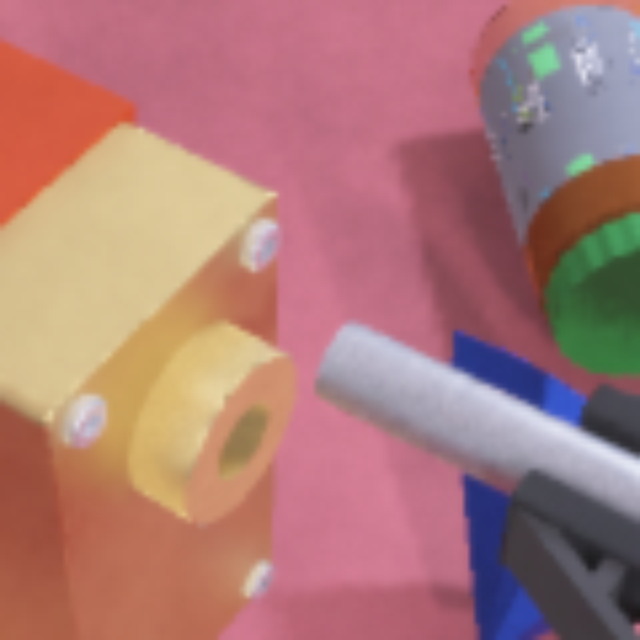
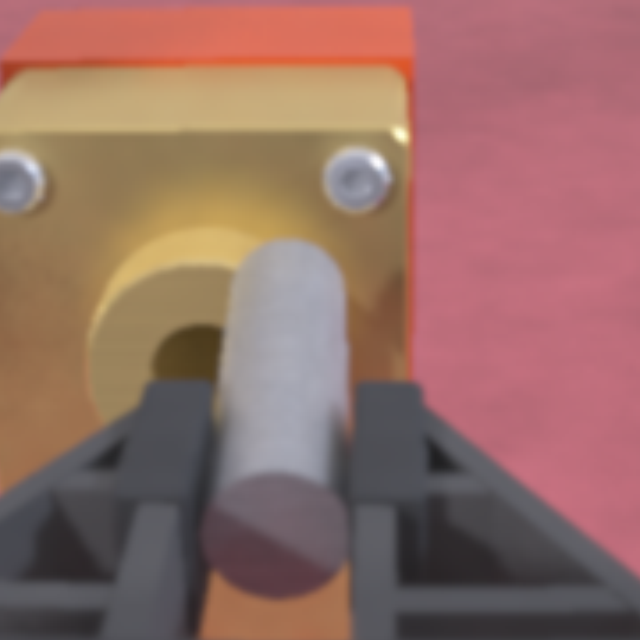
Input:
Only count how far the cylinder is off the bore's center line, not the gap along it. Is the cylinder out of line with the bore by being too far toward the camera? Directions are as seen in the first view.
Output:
Yes

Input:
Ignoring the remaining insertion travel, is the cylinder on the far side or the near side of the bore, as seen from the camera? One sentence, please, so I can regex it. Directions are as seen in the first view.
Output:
It is on the near side.

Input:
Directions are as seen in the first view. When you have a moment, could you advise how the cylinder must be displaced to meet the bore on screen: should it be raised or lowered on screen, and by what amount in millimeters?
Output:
Lowered, 14.6 mm

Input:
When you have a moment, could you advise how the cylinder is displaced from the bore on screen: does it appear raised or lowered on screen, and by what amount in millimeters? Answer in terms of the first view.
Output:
Raised, 14.6 mm
